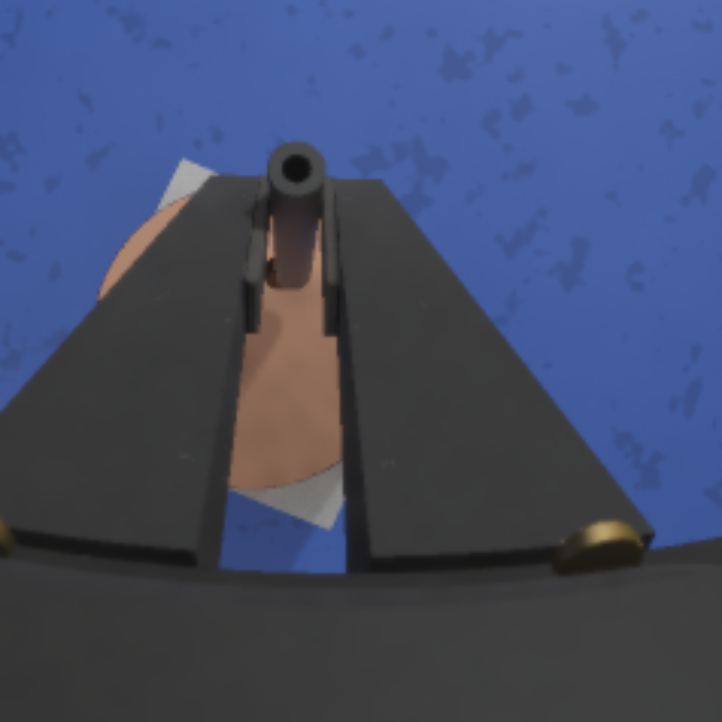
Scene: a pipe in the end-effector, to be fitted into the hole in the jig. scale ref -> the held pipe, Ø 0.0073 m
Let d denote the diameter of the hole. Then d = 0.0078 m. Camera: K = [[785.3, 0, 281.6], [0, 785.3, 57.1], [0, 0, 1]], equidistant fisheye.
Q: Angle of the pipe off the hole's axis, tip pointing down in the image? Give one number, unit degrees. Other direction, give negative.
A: 0

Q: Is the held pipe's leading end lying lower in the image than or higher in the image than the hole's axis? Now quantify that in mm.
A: lower, 1.7 mm

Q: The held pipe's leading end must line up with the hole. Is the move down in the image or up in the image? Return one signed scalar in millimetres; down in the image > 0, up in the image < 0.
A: -1.7
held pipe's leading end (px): (293, 273)
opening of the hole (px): (280, 272)
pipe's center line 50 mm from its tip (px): (295, 210)
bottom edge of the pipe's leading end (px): (293, 290)
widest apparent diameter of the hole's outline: 36 px
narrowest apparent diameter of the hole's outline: 35 px
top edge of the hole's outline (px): (280, 255)
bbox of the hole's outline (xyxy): [262, 255, 298, 290]
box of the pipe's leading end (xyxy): [275, 255, 311, 290]

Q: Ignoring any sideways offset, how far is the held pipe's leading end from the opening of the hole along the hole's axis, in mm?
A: Unclear when looking along the axis: probably 4 to 23 mm. A look from the side would settle it.
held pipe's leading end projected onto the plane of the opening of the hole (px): (293, 280)
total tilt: 0°
